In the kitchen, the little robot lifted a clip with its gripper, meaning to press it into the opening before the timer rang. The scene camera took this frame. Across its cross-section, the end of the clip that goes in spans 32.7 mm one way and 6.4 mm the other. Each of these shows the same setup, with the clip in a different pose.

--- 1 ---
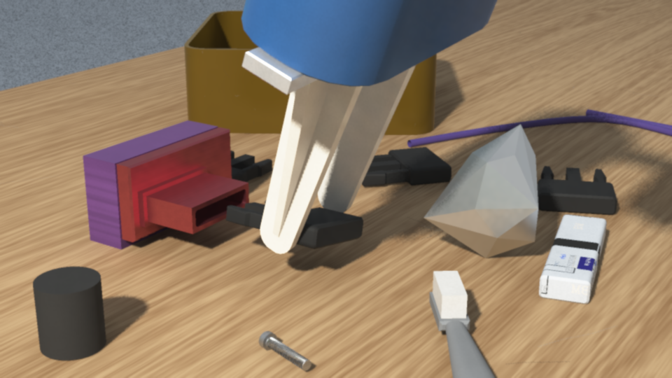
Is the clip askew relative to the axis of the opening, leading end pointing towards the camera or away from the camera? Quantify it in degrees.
0.0°
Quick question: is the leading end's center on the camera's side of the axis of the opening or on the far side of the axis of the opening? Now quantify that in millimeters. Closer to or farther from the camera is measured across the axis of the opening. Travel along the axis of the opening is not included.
3.6 mm to the far side
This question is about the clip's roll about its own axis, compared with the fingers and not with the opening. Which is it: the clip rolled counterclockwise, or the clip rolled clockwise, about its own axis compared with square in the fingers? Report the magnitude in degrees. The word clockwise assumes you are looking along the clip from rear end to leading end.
16.6° clockwise
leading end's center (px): [248, 209]
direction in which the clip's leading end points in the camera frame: [-0.83, -0.19, 0.52]
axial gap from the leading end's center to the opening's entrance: 11.5 mm

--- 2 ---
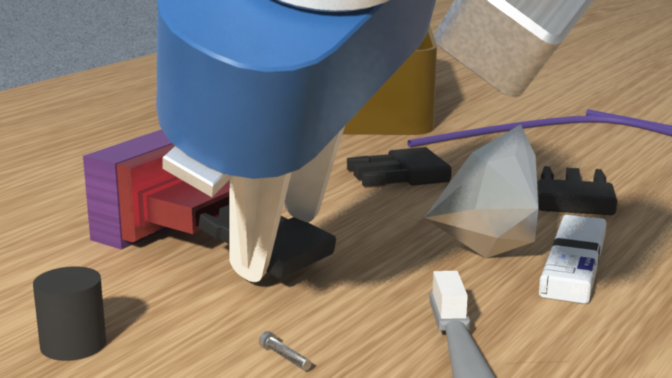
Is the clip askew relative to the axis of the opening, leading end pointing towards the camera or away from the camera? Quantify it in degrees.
2.2° towards
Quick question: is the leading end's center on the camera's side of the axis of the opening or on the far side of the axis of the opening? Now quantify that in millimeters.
4.3 mm to the camera's side
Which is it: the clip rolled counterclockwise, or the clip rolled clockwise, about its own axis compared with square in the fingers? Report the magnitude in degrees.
22.0° clockwise
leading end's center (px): [223, 212]
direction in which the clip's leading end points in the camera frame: [-0.79, -0.37, 0.49]
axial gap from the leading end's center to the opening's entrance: 4.9 mm

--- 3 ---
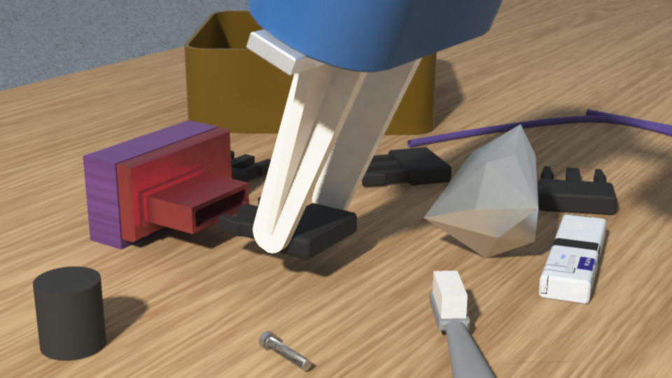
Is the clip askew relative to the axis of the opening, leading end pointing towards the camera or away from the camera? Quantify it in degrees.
0.0°
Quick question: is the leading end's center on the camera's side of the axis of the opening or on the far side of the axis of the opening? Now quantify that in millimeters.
0.0 mm
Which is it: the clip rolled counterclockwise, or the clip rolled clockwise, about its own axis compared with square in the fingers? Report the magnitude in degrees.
0.0°
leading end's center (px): [241, 212]
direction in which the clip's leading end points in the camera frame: [-0.83, -0.19, 0.52]
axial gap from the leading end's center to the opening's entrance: 10.9 mm

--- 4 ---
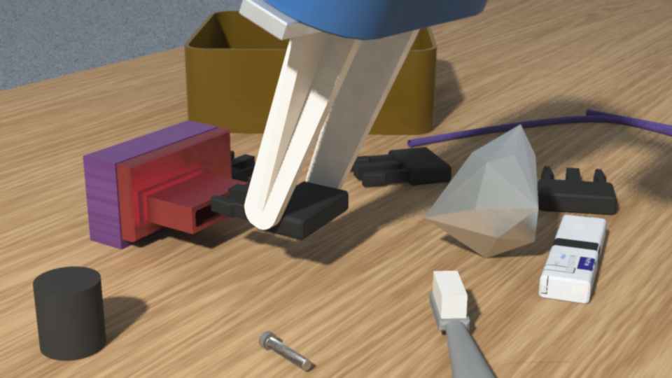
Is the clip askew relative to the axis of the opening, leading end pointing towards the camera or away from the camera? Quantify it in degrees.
2.2° towards
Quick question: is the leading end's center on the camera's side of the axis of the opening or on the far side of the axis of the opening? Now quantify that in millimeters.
3.2 mm to the camera's side
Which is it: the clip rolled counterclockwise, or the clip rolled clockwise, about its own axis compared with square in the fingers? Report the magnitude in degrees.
4.3° counterclockwise
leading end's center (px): [232, 192]
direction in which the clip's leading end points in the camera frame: [-0.85, -0.19, 0.48]
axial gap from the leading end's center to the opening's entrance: 6.1 mm

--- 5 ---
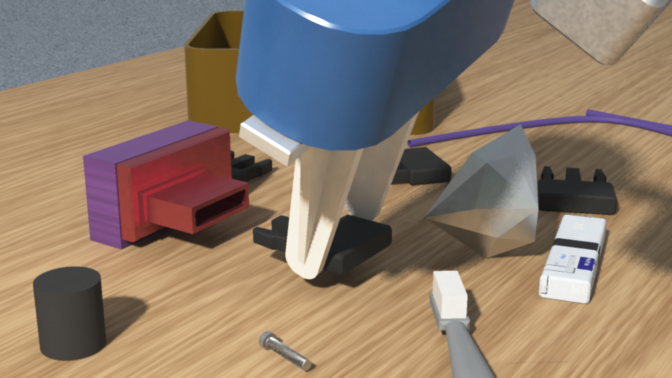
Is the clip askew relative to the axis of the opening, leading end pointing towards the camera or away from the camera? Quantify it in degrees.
2.2° away
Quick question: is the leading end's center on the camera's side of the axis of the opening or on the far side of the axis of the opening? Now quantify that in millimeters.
5.6 mm to the far side
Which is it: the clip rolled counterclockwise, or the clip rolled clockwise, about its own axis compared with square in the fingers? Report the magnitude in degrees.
13.2° clockwise
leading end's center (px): [275, 224]
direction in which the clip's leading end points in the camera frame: [-0.81, -0.20, 0.55]
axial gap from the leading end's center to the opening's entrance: 25.6 mm

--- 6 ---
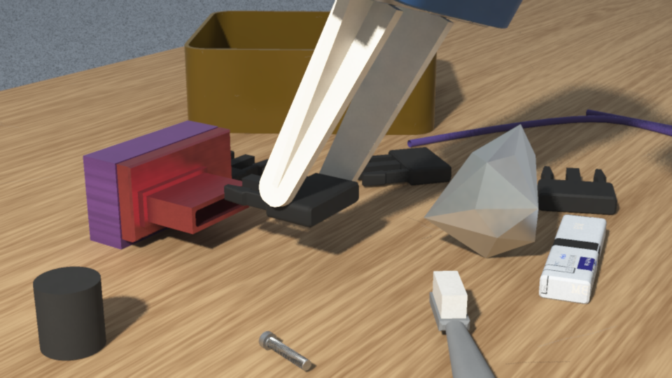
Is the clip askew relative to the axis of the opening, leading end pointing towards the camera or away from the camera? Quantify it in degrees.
0.8° away
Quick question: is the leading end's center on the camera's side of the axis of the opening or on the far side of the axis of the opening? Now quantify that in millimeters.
6.4 mm to the far side
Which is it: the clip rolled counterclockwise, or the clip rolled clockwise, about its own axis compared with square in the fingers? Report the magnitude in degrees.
15.4° counterclockwise
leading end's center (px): [246, 182]
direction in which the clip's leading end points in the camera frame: [-0.83, -0.19, 0.53]
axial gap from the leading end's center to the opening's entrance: 4.9 mm

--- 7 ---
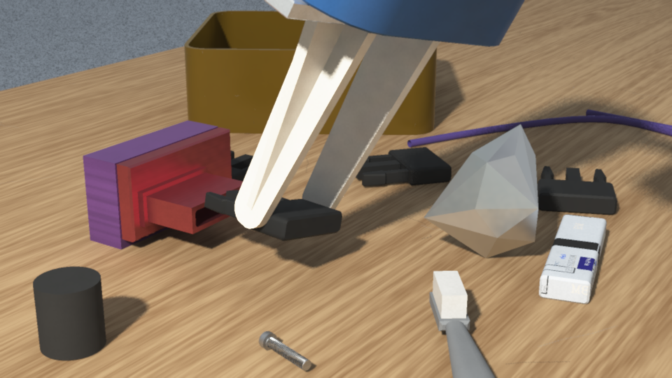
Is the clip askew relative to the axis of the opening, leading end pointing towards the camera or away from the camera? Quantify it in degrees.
4.8° away
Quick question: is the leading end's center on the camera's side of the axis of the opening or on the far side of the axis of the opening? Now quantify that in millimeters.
3.9 mm to the camera's side
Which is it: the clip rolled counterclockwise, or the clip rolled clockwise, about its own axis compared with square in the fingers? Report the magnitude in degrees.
0.0°
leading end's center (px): [230, 197]
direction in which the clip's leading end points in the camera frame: [-0.77, -0.24, 0.59]
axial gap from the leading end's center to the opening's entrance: 6.0 mm
